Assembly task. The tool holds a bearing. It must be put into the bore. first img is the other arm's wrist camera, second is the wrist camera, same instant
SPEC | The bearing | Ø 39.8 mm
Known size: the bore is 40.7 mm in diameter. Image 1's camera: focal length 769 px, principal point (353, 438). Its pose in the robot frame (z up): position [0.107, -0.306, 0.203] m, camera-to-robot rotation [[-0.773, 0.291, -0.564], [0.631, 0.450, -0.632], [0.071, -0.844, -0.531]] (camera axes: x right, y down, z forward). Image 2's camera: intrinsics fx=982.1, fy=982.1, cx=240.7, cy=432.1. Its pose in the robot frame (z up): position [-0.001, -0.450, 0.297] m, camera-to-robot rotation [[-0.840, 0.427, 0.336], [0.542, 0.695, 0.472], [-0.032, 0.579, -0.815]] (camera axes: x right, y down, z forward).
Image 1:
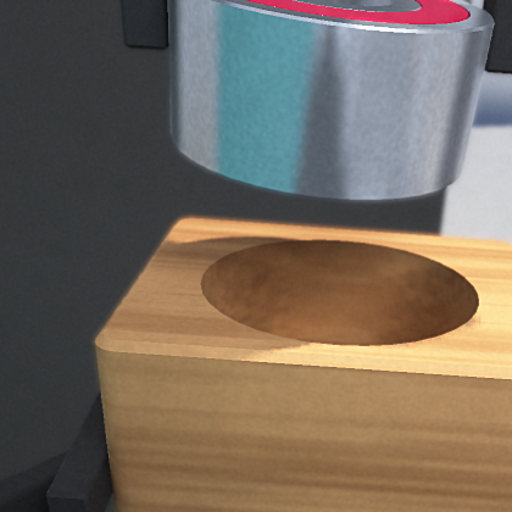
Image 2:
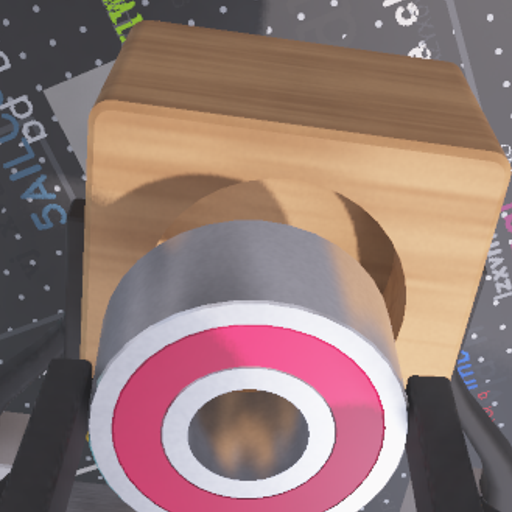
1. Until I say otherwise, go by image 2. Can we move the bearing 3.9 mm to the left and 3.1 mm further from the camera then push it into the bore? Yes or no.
No. That move goes the wrong way. Tilt the bearing's rear end 3° to the left and 5° nearer to the camera, pivoting on its leading end. Move the bearing 3.9 mm to the right and 3.1 mm further from the camera. Then push it straight in.

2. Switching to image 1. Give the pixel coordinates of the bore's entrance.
(341, 285)

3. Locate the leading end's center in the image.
(319, 144)

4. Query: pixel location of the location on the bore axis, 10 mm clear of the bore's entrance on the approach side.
(345, 217)

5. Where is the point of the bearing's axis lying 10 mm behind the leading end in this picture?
(327, 65)

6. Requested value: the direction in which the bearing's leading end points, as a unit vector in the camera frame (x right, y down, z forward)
[-0.12, 0.79, 0.60]

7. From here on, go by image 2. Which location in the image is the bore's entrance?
(274, 304)

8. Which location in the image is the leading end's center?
(246, 349)

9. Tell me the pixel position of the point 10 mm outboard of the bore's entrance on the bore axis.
(273, 337)

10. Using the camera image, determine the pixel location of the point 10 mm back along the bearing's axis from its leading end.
(247, 395)

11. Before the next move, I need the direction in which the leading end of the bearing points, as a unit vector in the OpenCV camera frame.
[-0.01, -0.66, 0.75]

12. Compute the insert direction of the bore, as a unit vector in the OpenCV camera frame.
[0.03, -0.58, 0.81]

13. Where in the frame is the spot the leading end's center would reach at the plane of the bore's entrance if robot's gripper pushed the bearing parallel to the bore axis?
(249, 285)

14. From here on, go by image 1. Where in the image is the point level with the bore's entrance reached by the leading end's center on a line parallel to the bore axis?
(313, 276)

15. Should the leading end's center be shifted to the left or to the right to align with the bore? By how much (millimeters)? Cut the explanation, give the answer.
4.1 mm right

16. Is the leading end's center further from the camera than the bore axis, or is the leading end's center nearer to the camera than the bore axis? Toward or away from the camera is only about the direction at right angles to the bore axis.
Further

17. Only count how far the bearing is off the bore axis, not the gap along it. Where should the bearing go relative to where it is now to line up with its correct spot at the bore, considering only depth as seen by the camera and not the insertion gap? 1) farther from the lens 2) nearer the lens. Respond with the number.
2
